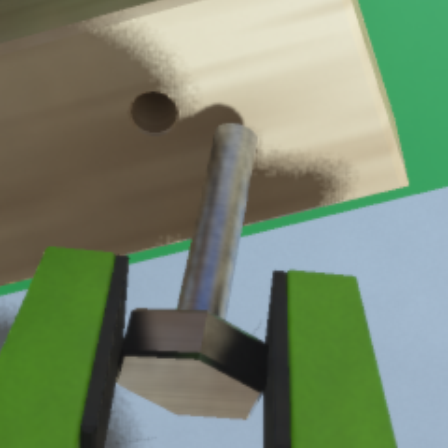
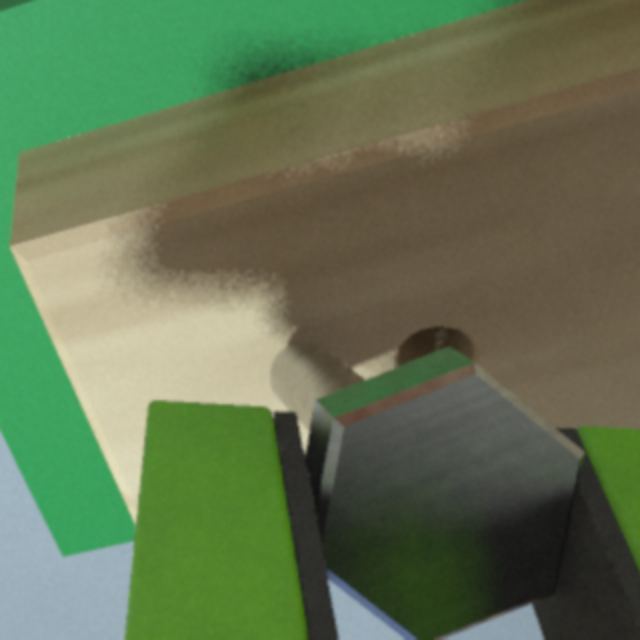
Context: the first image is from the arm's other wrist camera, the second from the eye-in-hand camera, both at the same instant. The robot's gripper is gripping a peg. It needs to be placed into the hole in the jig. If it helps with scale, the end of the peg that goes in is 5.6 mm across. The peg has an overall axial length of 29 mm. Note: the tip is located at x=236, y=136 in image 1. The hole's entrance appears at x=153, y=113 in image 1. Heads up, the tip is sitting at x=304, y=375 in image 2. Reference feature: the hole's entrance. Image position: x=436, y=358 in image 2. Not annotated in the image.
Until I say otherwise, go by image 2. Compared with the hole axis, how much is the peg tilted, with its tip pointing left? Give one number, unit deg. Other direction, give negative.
14
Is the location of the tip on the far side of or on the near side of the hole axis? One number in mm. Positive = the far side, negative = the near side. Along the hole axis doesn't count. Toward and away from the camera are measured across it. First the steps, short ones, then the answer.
Image 2: tip at x=304, y=375, hole at x=436, y=358
Image 1: tip at x=236, y=136, hole at x=153, y=113
Let g be the gap along the axis, d the offset away from image 2's camera, and s the offset to the right in image 2
s ≈ -10.3 mm
In image 2 it looks -1.4 mm out along the axis: 0.65 g + 0.76 d + 0.05 s = -1.4
In image 1 it looks 0.8 mm out along the axis: 0.56 g - 0.74 d + 0.37 s = 0.8
Solving: g = 3.1 mm, d = -3.9 mm
=> -3.9
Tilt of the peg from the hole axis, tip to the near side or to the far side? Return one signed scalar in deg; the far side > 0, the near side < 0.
21
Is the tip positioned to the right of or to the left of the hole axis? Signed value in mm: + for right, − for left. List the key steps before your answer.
Tip at x=304, y=375, hole at x=436, y=358
Gap along the axis ≈ 3.1 mm
Pushed straight in, it lands at x=299, y=350
Its miss has a component of 130.2 px left
Scale that way ≈ 12.61 px/mm
Offset = 130.2 / 12.61 = 10.3 mm
=> -10.3
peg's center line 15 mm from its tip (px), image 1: x=213, y=252
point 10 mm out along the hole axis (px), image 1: x=144, y=162
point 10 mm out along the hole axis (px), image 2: x=464, y=443
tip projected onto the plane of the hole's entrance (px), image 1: x=236, y=121
